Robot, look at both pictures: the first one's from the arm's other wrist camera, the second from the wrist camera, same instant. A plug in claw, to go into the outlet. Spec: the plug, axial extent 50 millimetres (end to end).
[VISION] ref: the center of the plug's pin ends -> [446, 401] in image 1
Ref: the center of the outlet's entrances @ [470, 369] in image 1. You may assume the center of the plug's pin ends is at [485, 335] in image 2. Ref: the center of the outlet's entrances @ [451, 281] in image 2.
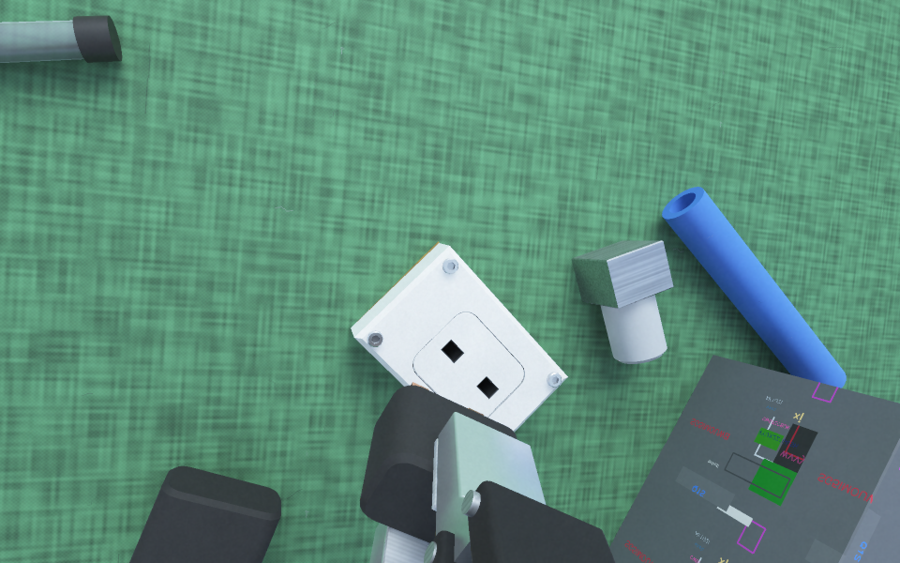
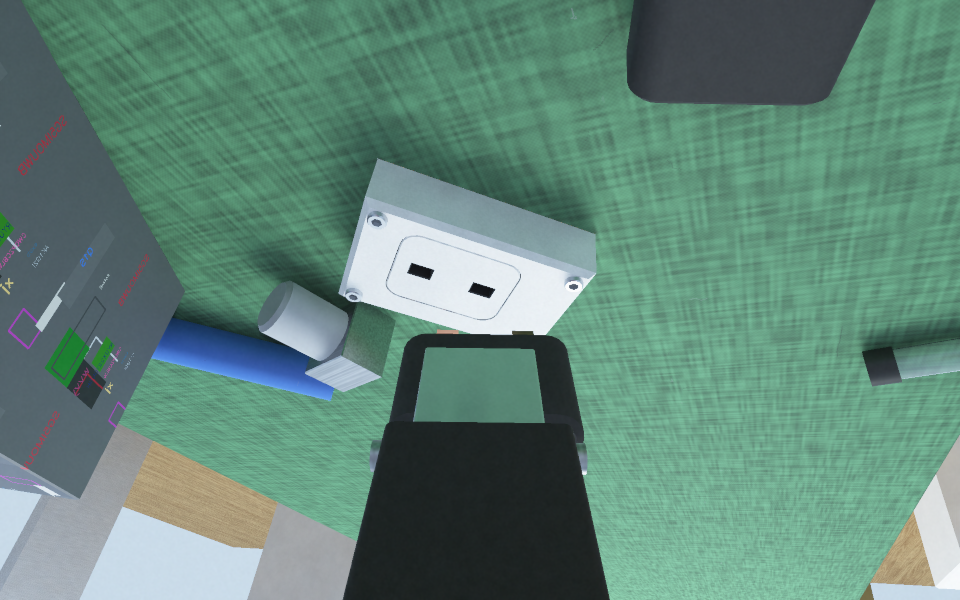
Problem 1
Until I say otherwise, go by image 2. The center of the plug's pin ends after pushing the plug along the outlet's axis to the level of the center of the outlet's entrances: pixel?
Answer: [493, 264]
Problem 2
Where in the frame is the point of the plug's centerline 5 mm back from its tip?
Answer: [485, 344]
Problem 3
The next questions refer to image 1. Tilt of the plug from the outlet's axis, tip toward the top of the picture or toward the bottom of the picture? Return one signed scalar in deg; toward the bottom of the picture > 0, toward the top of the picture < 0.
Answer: -16
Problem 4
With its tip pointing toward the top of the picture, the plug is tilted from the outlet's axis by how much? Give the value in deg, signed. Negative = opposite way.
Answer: 16
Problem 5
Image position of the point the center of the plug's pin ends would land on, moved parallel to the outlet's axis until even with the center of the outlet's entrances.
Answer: [429, 378]
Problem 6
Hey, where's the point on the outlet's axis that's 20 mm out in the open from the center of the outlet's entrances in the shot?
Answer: [485, 384]
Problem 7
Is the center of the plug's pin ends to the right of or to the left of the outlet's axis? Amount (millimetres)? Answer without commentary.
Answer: 17.0 mm left
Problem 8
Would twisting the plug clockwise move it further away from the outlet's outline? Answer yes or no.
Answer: No
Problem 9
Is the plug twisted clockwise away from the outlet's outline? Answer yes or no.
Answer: No
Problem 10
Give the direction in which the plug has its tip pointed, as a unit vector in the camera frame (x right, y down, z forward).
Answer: [0.00, -0.39, 0.92]
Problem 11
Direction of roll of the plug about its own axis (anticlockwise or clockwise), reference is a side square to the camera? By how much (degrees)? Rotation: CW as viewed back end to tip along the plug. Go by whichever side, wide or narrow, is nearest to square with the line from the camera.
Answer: 28° clockwise
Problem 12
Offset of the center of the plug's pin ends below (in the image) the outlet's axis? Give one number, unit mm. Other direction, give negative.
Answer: 2.2
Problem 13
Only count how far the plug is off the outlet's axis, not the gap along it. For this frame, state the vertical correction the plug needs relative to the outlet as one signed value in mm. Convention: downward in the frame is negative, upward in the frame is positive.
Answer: +2.2 mm
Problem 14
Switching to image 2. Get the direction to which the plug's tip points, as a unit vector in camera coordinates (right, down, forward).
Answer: [0.01, -0.51, 0.86]
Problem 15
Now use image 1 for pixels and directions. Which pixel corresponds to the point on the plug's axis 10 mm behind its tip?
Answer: [446, 419]
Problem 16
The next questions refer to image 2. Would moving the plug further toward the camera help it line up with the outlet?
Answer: No
